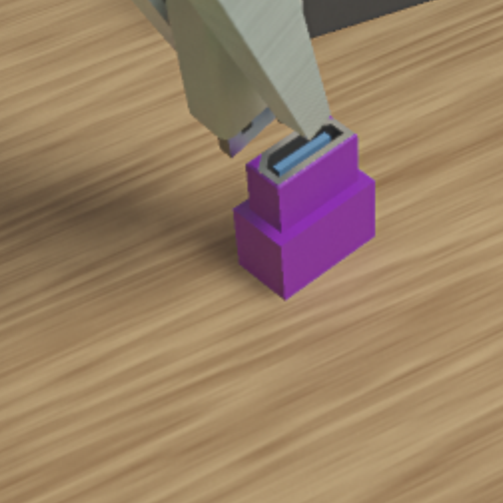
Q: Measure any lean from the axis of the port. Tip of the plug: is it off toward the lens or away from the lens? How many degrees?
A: Away from the lens, 16°
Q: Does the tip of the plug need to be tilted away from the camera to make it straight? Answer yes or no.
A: no
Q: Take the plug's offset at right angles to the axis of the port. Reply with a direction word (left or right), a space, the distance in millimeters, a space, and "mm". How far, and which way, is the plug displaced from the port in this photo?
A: left 8 mm
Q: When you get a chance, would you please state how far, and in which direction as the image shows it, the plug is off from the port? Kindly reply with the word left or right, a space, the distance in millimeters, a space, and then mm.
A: left 8 mm
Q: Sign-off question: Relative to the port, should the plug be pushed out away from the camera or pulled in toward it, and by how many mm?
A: In toward the camera, 2 mm
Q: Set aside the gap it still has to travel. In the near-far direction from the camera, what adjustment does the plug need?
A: Move it nearer the camera.
